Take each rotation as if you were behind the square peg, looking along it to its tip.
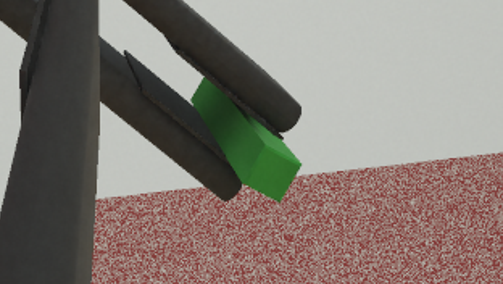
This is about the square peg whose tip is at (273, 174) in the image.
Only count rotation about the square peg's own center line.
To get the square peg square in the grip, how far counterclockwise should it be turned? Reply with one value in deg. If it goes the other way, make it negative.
11
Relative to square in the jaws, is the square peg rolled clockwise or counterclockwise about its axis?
Clockwise
